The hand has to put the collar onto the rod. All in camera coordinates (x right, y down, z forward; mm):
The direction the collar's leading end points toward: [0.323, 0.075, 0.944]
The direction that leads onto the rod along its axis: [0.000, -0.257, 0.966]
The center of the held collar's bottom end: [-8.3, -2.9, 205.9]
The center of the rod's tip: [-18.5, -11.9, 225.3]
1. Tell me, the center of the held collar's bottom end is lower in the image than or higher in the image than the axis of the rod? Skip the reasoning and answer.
Lower

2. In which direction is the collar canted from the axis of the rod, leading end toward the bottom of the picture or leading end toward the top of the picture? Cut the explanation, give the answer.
Down

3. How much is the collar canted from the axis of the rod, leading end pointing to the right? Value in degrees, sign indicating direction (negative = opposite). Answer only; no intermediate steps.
19

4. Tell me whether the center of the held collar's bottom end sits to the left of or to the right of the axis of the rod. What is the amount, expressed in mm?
Right, 10.3 mm
